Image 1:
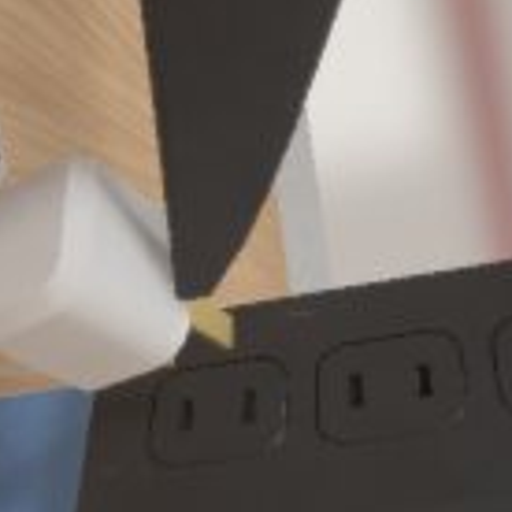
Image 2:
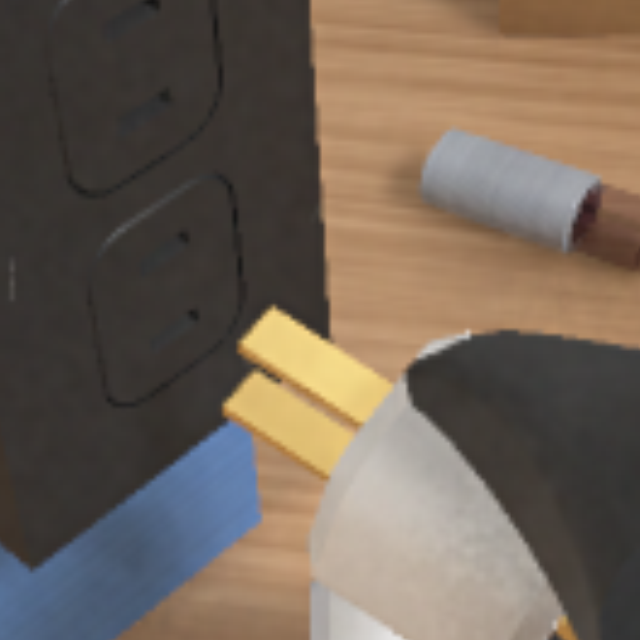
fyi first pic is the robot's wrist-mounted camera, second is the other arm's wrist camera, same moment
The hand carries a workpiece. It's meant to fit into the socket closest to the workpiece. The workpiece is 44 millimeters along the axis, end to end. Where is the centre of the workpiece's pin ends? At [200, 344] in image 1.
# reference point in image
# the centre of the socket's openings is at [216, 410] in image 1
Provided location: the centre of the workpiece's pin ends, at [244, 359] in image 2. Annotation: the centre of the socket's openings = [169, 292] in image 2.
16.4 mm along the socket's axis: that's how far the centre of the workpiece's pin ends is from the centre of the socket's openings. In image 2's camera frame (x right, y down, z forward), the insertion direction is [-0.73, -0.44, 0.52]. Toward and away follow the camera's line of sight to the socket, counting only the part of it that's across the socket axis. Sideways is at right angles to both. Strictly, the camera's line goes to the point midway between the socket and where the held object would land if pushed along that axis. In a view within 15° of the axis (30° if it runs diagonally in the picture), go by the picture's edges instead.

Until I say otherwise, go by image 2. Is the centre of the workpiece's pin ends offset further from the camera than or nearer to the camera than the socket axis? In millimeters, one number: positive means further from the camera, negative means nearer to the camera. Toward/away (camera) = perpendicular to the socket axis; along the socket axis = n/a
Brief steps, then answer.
Image 2: tip at [244, 359], socket at [169, 292]
Image 1: tip at [200, 344], socket at [216, 410]
Let g be the gap along the axis, d the offset away from image 2's camera, and s the offset downward in image 2
s ≈ 1.3 mm
In image 2 it looks 11.0 mm out along the axis: 0.82 g + 0.58 d = 11.0
In image 1 it looks 4.0 mm across the axis (right is positive): -1.0 d - 0.01 s = 4.0
Solving: g = 16.3 mm, d = -4.0 mm
Answer: -4.0

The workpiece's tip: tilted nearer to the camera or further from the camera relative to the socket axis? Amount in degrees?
20° nearer
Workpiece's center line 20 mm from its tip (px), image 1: [125, 302]
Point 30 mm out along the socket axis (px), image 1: [154, 314]
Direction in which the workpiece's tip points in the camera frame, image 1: [0.48, 0.34, 0.81]
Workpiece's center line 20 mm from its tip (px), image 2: [394, 457]
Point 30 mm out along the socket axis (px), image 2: [353, 420]
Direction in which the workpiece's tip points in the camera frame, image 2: [-0.83, -0.52, 0.20]
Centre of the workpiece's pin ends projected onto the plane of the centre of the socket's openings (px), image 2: [146, 290]
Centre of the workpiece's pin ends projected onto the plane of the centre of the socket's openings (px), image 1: [230, 394]
